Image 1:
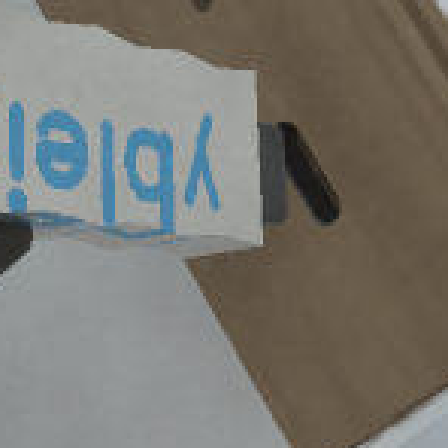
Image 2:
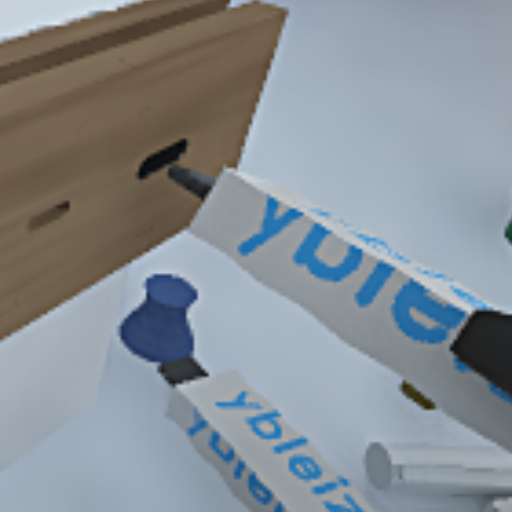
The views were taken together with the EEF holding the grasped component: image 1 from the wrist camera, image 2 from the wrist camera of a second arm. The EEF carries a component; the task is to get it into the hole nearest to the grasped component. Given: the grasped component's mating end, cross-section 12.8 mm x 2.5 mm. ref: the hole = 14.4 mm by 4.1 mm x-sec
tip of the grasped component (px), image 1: (277, 175)
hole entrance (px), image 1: (304, 172)
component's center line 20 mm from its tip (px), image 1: (174, 155)
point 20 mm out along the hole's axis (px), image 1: (220, 186)
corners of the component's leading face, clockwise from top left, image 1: (267, 130), (282, 127), (287, 221), (271, 223)
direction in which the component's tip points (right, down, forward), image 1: [0.45, 0.18, 0.87]
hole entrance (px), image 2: (163, 159)
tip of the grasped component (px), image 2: (189, 176)
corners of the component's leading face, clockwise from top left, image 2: (172, 163), (212, 175), (205, 187), (165, 176)
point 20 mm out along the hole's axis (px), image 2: (270, 210)
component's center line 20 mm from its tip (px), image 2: (286, 237)
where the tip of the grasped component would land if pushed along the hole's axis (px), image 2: (160, 162)
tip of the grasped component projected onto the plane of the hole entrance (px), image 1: (299, 171)

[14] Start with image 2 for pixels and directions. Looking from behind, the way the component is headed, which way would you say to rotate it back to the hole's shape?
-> Counterclockwise.

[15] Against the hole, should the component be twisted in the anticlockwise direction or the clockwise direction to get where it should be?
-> anticlockwise

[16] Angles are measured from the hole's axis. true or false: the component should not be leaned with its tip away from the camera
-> true

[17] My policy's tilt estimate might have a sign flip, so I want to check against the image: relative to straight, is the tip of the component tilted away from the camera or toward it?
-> The tip is tilted away from the camera.

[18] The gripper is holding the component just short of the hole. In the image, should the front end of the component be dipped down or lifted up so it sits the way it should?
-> down

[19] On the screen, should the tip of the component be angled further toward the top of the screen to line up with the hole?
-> No
